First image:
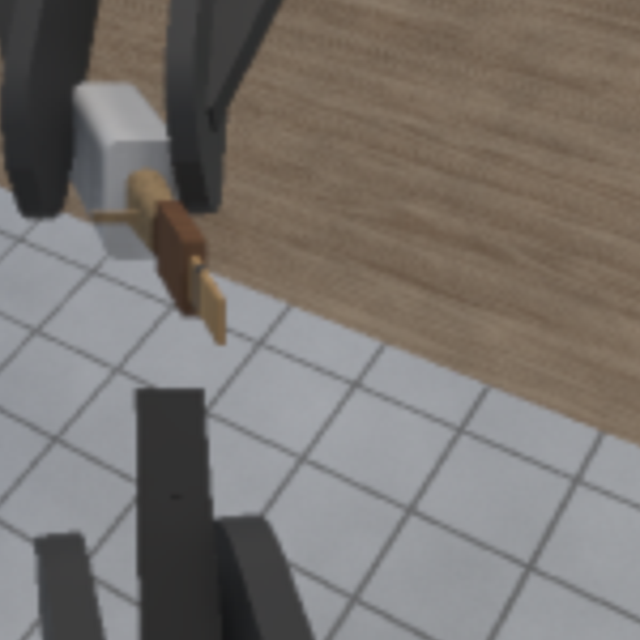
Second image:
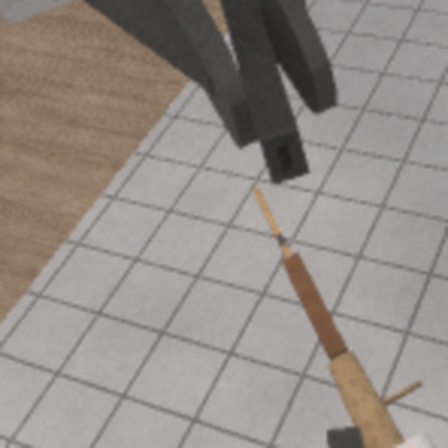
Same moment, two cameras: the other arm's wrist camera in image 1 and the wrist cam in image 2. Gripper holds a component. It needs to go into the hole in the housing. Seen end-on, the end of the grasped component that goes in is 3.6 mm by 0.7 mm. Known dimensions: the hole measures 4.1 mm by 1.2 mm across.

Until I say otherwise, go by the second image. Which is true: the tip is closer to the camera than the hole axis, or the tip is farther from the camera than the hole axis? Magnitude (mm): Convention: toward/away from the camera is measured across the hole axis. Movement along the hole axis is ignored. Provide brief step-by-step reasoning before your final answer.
The second image: tip at (258, 194), hole at (285, 158)
The first image: tip at (221, 322), hole at (170, 427)
Let g be the gap along the axis, d the offset away from the second image's camera, and s the offset to the right in the second image
s ≈ -3.9 mm
In the second image it looks 2.7 mm out along the axis: 0.69 g + 0.72 d + 0.02 s = 2.7
In the first image it looks 7.0 mm out along the axis: 0.69 g - 0.72 d = 7.0
Solving: g = 7.1 mm, d = -2.9 mm
Answer: 2.9 mm closer
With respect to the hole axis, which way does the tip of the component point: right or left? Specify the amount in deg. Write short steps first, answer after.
Tip at (258, 194)
20 mm back along its center line: (349, 376)
If it were straight, that would be at (300, 357)
The difference has a component of 41.8 px right
At about 11.14 px/mm, that's 41.8 / 11.14 = 3.8 mm
Its back end leans asin(3.8 / 20) = 11° that way, so its tip points left
Answer: 11° left
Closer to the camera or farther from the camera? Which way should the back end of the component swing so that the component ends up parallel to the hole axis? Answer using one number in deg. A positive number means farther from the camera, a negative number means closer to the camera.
-19
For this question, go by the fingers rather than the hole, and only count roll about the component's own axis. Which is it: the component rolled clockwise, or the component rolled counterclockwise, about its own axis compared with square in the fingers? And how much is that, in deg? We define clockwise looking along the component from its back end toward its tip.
8° counterclockwise
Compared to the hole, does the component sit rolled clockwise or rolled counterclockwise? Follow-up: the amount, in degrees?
4° counterclockwise
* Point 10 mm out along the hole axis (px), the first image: (166, 325)
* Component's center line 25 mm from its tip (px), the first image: (152, 211)
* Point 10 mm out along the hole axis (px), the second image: (305, 224)
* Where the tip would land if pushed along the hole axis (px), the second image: (246, 149)
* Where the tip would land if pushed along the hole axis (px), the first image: (228, 394)
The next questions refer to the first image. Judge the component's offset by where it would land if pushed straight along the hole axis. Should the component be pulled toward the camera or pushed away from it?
pushed
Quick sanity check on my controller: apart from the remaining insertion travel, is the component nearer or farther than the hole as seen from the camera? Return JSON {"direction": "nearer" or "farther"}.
{"direction": "nearer"}
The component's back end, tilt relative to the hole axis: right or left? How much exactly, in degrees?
11° left
